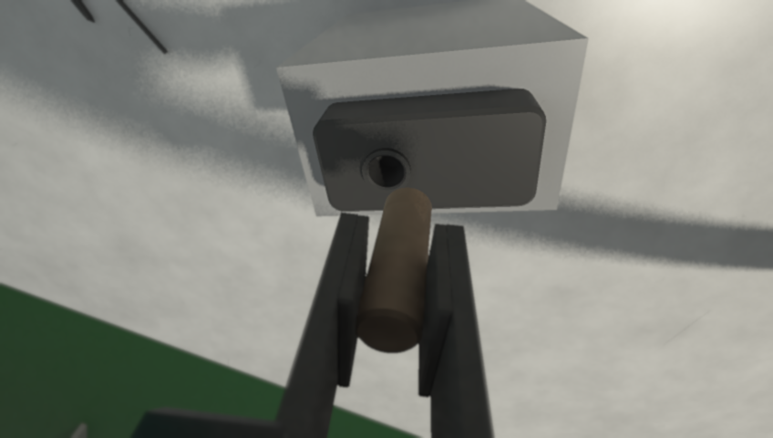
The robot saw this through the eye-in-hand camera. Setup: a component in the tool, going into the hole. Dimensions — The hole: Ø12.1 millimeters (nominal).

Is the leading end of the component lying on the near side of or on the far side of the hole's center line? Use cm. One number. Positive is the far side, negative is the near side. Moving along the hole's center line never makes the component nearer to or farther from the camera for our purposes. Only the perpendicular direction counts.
-0.9

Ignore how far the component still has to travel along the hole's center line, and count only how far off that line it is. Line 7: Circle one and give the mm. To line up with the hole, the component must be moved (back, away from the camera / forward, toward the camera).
Back, away from the camera, 9 mm

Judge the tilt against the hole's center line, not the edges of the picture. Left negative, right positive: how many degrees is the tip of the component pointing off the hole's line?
2°

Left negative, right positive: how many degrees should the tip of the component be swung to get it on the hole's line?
-2°

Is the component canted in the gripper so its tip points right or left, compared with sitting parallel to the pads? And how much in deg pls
3° right

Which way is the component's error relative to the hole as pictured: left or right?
Right

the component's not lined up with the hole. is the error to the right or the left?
to the right

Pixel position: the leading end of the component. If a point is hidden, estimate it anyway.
[408, 205]

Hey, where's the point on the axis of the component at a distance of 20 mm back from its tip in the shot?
[399, 259]

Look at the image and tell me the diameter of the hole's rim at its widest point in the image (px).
36

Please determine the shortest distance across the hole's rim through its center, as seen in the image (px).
32

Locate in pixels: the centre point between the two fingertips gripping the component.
[396, 263]

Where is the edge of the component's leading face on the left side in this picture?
[388, 202]

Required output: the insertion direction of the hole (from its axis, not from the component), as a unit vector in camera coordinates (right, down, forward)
[0.11, -0.59, 0.80]

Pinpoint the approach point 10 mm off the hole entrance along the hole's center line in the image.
[382, 188]

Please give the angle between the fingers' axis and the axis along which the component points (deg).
3

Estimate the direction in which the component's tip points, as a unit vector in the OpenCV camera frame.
[0.14, -0.59, 0.80]

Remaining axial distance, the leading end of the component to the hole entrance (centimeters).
3.0 cm

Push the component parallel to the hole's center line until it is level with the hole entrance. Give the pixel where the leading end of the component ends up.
[414, 152]

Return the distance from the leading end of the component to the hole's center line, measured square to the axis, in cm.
1.2
